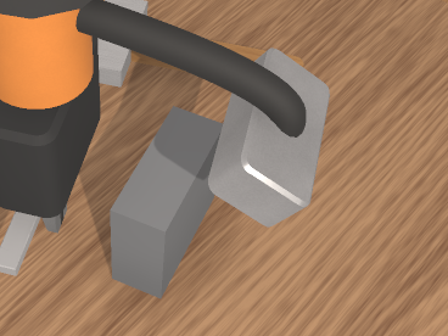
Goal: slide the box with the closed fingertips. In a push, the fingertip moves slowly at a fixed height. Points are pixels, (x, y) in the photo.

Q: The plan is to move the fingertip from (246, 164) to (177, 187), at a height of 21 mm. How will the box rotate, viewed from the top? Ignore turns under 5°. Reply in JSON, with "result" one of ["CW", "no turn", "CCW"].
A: {"result": "CCW"}

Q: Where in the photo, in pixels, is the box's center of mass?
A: (167, 203)

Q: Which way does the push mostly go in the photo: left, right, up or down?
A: left
